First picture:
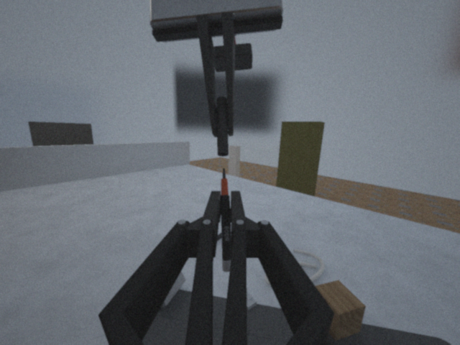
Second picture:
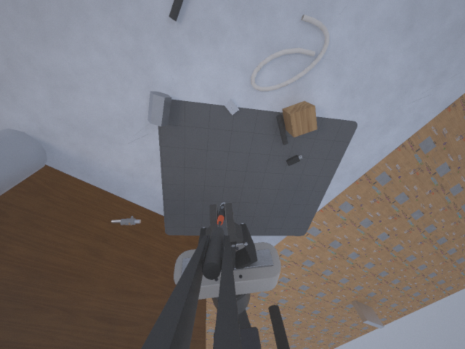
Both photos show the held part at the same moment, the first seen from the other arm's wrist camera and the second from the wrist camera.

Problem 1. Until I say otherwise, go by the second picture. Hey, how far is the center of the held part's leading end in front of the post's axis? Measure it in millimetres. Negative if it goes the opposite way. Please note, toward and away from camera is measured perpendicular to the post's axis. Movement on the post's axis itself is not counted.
-1
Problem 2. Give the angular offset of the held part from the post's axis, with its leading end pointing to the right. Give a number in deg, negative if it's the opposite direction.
-1
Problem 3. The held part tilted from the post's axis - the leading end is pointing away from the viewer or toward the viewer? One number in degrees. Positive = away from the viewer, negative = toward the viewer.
0
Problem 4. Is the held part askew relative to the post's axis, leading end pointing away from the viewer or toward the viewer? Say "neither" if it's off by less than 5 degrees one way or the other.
neither
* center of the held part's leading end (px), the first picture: (223, 154)
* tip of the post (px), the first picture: (223, 168)
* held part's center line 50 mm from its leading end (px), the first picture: (222, 106)
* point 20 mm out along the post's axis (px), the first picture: (223, 147)
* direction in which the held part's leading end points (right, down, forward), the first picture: [0.04, 0.96, -0.27]
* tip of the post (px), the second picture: (219, 225)
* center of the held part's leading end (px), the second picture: (218, 232)
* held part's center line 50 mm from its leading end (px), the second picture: (212, 264)
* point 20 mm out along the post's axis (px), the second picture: (217, 234)
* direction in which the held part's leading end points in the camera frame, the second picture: [-0.01, -0.07, 1.00]
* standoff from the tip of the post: 12 mm
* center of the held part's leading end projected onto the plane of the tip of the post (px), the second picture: (219, 227)
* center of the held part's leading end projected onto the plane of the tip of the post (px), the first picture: (223, 168)
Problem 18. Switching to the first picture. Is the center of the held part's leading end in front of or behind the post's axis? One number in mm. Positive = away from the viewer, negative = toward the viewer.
-1
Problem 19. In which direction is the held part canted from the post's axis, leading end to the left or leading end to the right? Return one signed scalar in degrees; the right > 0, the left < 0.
-1
